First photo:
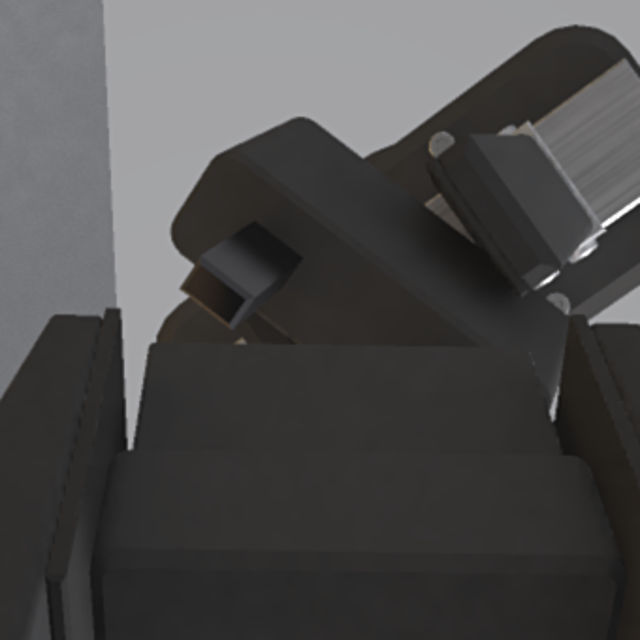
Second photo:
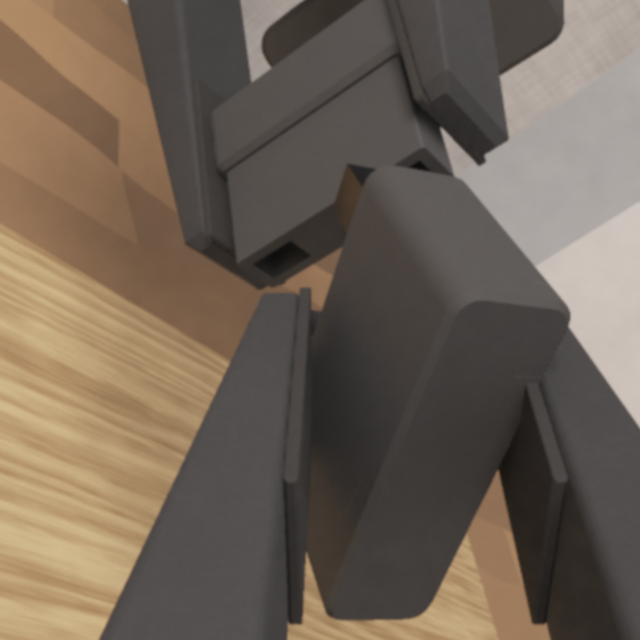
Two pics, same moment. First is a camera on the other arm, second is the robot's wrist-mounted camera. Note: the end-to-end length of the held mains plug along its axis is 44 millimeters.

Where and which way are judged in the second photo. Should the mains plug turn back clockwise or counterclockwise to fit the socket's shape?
clockwise
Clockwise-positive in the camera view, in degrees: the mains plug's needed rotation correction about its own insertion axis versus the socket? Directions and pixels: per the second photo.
31°
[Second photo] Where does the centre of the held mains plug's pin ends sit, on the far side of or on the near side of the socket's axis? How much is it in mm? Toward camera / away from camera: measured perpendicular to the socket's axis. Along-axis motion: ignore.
near side, 0.3 mm
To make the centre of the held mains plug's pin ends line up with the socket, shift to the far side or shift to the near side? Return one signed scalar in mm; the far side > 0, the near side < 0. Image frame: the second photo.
0.3
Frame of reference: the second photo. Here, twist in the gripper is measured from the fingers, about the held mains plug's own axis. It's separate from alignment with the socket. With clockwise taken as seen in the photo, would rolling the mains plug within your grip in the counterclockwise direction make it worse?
No
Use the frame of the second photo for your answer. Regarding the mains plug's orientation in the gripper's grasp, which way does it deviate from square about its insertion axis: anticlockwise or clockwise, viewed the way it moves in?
Clockwise
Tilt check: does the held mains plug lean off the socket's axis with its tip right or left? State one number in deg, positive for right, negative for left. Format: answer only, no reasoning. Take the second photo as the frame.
-10
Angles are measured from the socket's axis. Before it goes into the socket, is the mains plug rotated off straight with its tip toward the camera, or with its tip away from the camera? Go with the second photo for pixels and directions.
It's rotated with its tip away from the camera.
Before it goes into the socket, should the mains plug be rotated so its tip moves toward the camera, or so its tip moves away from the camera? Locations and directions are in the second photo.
It should be rotated so its tip moves toward the camera.
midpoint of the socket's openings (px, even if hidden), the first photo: (337, 387)
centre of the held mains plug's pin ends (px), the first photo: (309, 367)
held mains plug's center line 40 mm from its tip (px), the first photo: (402, 266)
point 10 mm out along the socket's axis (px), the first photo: (333, 332)
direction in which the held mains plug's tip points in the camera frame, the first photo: [-0.30, 0.34, -0.89]
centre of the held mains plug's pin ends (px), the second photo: (329, 259)
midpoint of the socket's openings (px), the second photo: (342, 222)
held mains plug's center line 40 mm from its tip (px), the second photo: (428, 454)
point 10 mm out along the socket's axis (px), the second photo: (353, 279)
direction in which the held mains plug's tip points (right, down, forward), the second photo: [-0.27, -0.57, 0.77]
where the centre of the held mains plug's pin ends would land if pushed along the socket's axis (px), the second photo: (322, 224)
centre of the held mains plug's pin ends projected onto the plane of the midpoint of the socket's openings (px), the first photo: (311, 403)
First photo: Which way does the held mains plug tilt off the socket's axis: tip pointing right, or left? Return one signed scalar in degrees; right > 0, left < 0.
-16
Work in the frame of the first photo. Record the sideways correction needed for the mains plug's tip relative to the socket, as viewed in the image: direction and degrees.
Right, 16°
